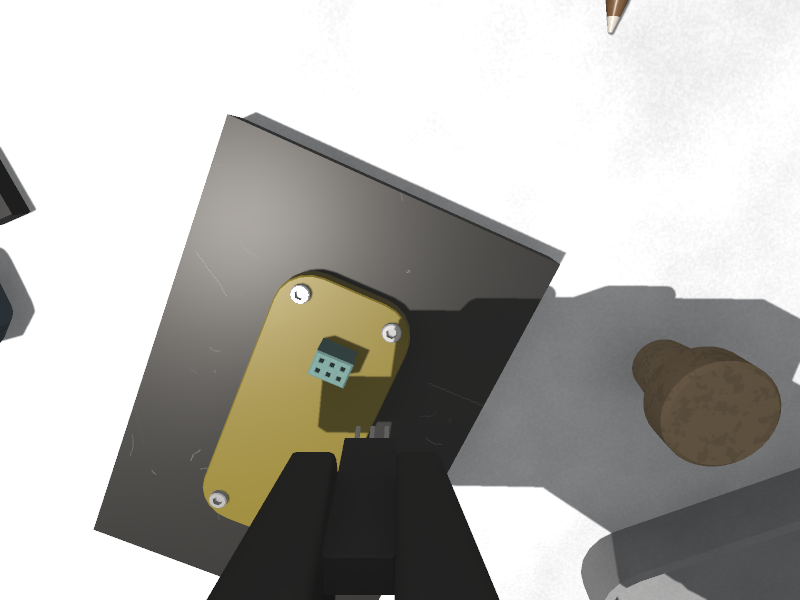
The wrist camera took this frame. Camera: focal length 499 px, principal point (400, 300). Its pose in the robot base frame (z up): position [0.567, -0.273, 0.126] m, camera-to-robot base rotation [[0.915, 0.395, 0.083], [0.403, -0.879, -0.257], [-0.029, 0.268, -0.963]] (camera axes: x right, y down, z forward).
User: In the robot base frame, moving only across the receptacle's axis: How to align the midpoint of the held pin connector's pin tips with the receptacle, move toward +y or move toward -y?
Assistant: -y
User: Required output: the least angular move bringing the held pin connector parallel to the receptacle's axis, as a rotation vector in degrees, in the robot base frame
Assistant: [0, -2, 0]
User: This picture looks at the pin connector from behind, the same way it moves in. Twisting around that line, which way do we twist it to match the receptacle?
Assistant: Clockwise.
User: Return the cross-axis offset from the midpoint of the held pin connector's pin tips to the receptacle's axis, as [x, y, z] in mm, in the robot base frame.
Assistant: [-11.3, -2.4, 0.0]
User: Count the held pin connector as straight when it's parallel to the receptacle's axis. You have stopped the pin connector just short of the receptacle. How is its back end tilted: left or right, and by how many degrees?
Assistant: Right, 2°
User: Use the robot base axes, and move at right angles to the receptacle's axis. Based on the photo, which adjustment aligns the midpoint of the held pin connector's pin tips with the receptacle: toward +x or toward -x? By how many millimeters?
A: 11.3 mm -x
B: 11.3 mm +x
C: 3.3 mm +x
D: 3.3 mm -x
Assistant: A
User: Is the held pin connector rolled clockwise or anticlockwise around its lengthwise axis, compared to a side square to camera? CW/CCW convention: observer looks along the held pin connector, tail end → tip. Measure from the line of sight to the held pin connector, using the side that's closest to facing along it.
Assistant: anticlockwise
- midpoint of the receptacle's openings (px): (330, 370)
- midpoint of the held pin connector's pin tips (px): (372, 433)
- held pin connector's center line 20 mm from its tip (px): (365, 510)
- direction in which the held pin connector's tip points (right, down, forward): [0.00, -0.28, 0.96]
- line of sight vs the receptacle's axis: 25 deg
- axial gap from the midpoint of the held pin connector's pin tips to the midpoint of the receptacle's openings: 22.7 mm
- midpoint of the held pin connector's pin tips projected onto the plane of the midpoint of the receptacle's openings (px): (381, 380)
